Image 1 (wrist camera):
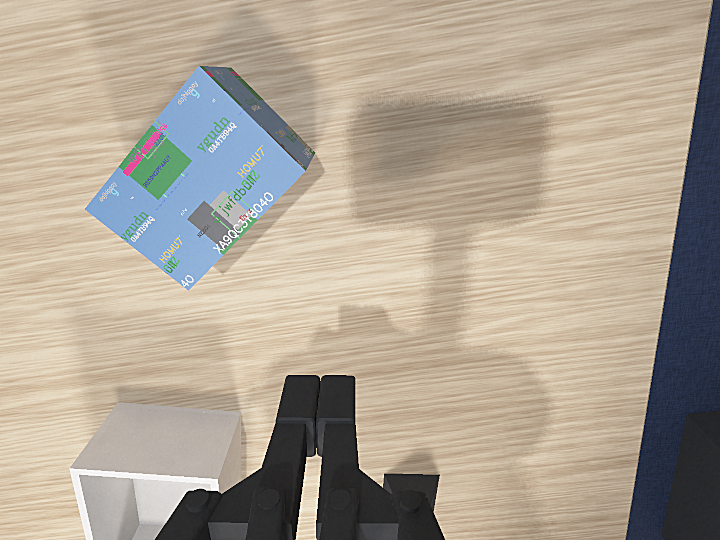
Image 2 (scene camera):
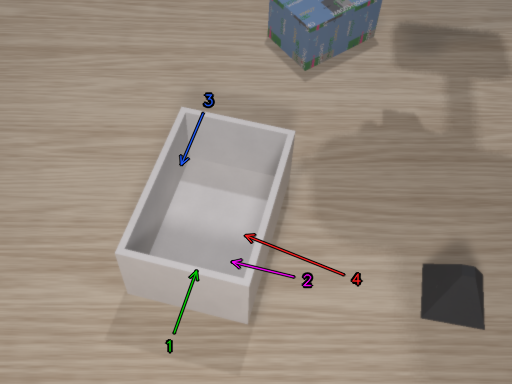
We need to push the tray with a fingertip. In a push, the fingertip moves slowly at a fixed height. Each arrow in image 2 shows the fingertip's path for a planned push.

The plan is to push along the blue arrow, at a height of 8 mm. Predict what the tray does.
It slides, and turns counterclockwise by about 10° (seen from above).
